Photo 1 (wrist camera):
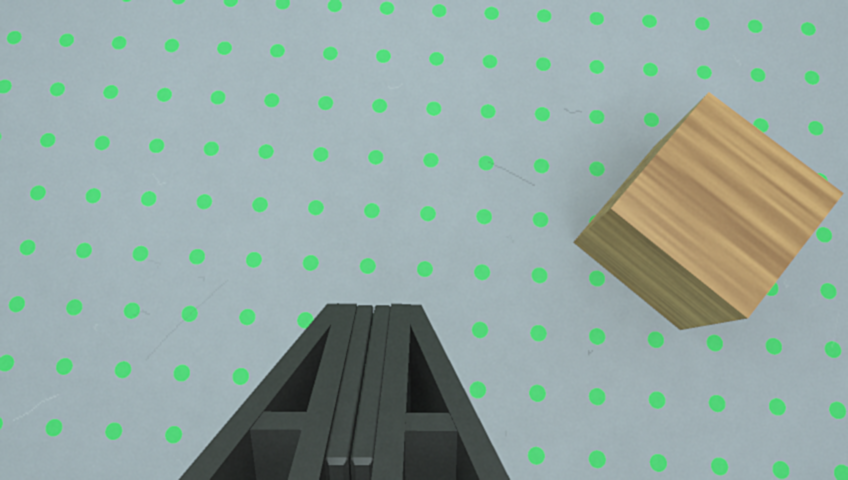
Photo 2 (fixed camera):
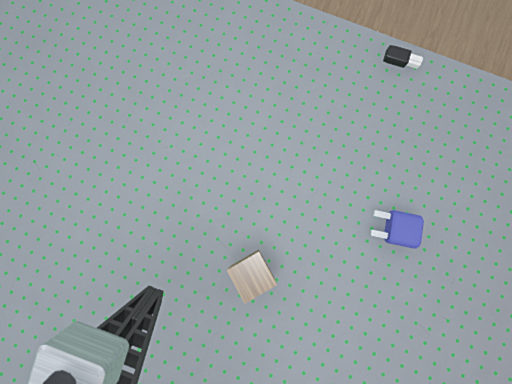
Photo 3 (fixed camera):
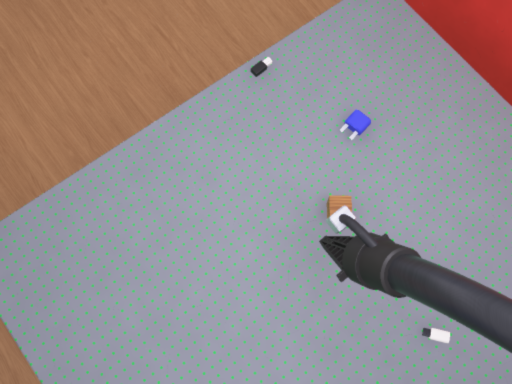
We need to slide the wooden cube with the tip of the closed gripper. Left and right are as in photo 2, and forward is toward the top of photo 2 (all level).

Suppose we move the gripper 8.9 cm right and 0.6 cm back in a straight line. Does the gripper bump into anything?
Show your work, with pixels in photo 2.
Path of the gripper's tip: (155, 294) to (259, 301)
Height above the table: 7.7 cm to 7.7 cm
Nothing is in the way.
Answer: No
